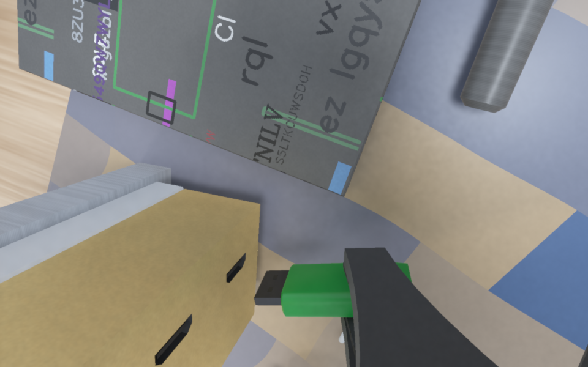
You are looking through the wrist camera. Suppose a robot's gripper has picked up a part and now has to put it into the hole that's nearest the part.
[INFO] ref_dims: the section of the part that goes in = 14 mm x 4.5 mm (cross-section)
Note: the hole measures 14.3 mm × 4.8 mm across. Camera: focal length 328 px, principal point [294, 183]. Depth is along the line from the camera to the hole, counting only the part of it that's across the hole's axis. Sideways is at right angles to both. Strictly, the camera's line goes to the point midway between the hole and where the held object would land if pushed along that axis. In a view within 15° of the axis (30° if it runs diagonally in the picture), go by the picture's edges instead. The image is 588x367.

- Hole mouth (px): [236, 268]
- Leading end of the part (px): [261, 289]
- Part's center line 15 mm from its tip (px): [307, 288]
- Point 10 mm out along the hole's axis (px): [264, 275]
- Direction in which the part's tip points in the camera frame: [-0.97, 0.09, 0.24]
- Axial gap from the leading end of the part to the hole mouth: 10.0 mm
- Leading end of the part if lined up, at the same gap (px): [264, 275]
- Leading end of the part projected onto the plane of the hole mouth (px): [233, 281]
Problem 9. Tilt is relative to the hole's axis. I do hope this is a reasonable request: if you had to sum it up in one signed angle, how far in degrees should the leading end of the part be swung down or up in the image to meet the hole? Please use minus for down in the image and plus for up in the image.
+14°
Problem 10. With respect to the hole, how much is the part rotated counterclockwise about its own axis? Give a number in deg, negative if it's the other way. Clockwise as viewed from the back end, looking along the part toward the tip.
3
